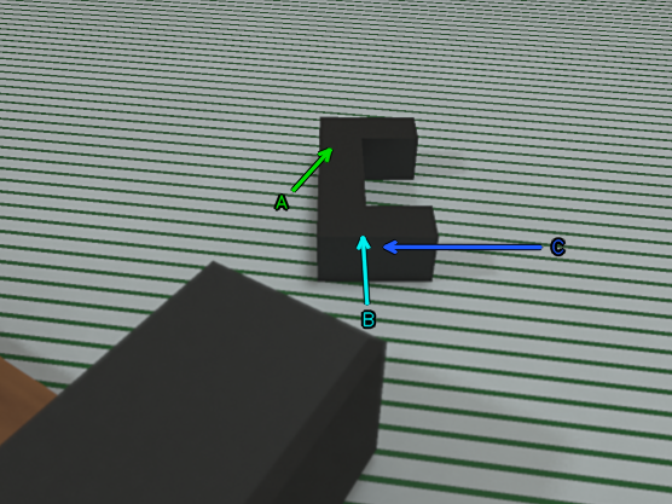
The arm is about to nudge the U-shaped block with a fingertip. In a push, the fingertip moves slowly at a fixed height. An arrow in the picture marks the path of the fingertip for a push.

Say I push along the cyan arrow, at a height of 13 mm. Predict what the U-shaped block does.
It slides along with almost no turn.
